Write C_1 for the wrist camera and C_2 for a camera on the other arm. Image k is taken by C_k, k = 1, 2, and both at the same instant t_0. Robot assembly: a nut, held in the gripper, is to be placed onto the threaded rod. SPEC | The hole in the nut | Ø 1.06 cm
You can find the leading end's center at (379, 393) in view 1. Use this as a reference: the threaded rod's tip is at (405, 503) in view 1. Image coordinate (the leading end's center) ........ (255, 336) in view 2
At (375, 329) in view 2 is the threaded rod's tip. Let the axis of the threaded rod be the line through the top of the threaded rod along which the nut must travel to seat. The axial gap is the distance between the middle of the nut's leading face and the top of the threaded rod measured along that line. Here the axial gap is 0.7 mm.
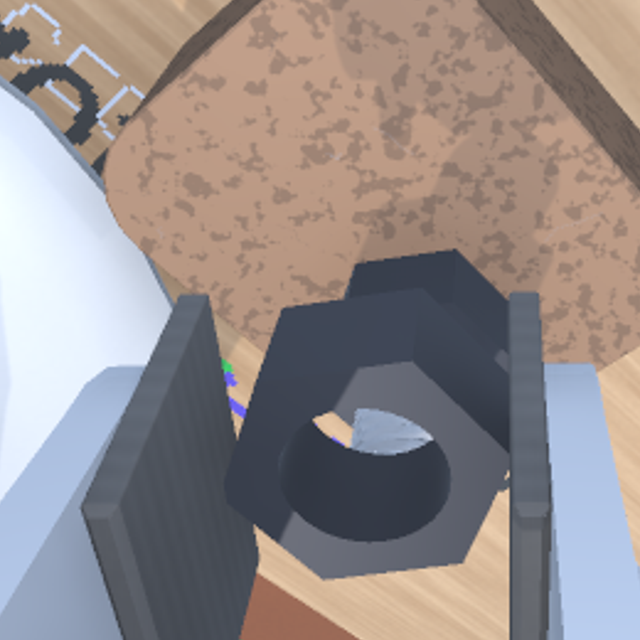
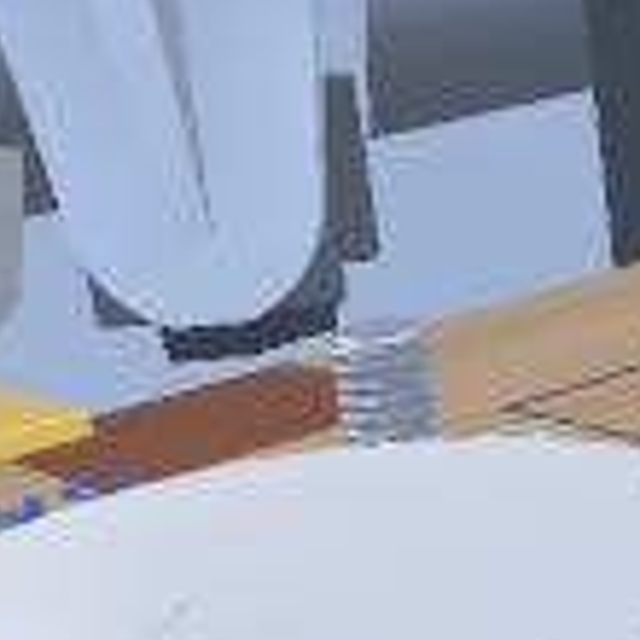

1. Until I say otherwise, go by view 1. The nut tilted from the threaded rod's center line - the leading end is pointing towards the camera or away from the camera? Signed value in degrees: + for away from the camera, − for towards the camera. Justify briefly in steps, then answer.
Leading end at (379, 393)
10 mm back along its center line: (361, 495)
If it were straight, that would be at (362, 503)
The difference has a component of 7.8 px towards the camera
At about 11.82 px/mm, that's 7.8 / 11.82 = 0.7 mm
Its back end leans asin(0.7 / 10) = 4° that way, so its leading end points away from the camera
Answer: 4
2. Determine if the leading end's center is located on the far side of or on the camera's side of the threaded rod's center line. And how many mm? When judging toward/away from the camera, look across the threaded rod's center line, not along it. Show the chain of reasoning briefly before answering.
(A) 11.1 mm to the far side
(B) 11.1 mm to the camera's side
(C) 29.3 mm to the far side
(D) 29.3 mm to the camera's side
View 1: leading end at (379, 393), threaded rod at (405, 503)
View 2: leading end at (255, 336), threaded rod at (375, 329)
Let g be the gap along the axis, d the offset away from view 1's camera, and s the offset to the right in view 1
s ≈ -2.8 mm
In view 1 it looks -7.1 mm out along the axis: 0.73 g + 0.68 d + 0.02 s = -7.1
In view 2 it looks 0.9 mm out along the axis: 0.98 g - 0.07 d + 0.19 s = 0.9
Solving: g = 0.7 mm, d = -11.1 mm
Answer: B
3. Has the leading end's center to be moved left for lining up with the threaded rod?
no
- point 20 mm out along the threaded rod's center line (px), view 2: (340, 109)
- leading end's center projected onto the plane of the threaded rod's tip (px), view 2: (256, 344)
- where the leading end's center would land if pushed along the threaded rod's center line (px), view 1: (380, 387)
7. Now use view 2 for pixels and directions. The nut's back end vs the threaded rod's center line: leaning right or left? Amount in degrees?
left, 4°
